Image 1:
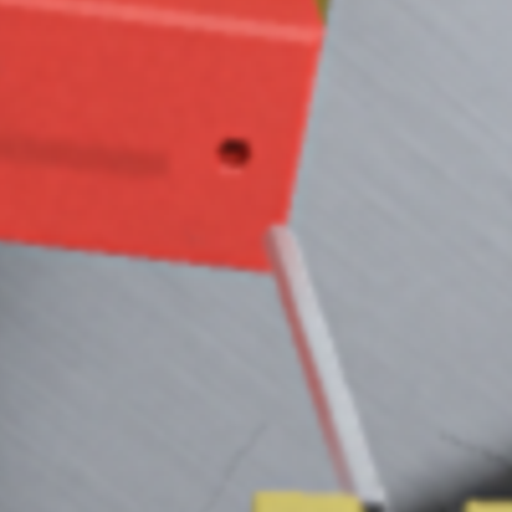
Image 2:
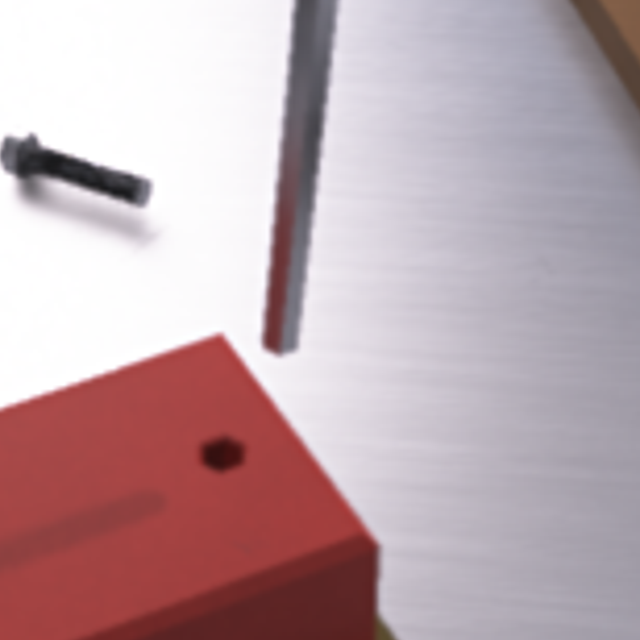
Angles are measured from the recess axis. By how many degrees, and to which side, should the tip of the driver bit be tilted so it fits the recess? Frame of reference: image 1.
3° to the right
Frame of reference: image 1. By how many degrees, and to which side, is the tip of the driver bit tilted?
3° to the left
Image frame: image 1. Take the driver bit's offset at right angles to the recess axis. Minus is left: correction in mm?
-3 mm
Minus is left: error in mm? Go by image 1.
3 mm
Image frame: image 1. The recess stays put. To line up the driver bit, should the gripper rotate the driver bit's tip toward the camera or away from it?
Rotate the tip 3° away from the camera.
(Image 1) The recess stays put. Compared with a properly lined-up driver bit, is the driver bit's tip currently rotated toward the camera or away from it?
The tip is rotated 3° toward the camera.
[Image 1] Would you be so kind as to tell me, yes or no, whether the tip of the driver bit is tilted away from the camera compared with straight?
No
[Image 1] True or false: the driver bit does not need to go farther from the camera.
True
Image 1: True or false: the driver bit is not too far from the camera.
False
